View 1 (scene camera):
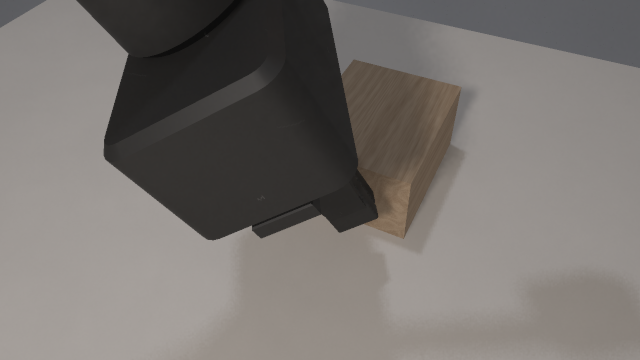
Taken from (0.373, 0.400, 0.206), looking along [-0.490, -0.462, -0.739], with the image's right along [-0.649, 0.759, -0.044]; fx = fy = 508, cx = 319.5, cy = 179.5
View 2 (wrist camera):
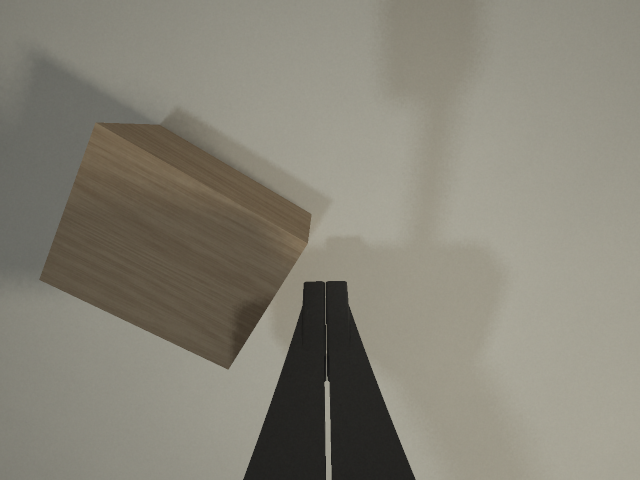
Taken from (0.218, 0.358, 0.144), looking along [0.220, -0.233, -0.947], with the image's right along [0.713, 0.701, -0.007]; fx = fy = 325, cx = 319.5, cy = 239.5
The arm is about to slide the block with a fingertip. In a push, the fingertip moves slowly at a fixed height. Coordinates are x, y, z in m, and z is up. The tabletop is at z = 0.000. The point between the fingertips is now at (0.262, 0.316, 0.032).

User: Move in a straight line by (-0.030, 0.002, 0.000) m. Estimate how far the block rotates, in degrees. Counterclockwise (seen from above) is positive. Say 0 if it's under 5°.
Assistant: 19

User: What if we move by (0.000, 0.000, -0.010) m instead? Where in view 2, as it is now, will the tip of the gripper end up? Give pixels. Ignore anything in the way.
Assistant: (325, 284)

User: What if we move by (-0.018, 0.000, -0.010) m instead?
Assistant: (294, 256)

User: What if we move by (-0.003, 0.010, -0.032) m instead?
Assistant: (335, 244)

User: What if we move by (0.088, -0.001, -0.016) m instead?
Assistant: (450, 394)
